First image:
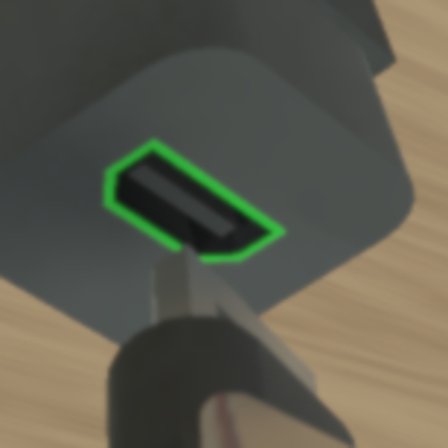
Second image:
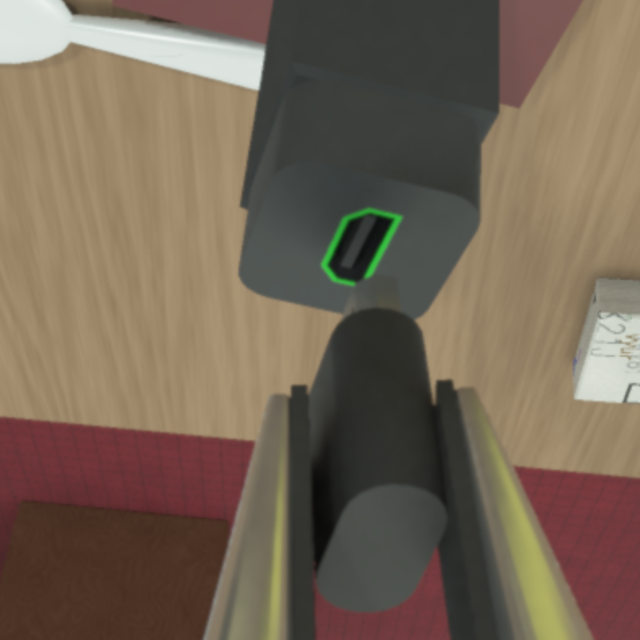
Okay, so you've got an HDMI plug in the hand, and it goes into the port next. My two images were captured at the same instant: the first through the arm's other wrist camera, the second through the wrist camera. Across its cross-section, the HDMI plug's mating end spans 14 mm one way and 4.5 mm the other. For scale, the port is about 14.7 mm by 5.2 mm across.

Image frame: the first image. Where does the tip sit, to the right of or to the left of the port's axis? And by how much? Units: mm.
0 mm
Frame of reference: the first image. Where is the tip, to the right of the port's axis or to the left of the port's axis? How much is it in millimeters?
0 mm
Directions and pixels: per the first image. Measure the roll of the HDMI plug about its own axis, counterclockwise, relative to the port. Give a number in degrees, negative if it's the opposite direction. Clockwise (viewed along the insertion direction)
-1
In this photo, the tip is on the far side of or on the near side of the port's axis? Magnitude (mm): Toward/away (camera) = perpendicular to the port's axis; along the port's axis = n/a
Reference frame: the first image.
1 mm to the near side
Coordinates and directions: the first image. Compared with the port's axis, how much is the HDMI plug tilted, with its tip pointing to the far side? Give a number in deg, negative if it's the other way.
+18
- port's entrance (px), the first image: (185,210)
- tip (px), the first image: (224,324)
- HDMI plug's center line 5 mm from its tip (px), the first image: (229,374)
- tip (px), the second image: (360,318)
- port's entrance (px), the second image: (357,247)
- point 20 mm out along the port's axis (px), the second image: (345,389)
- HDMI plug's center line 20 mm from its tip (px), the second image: (370,440)
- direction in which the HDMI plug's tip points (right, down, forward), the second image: [-0.03, -0.55, 0.83]
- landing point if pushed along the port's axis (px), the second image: (366,245)
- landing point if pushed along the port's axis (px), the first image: (188,199)
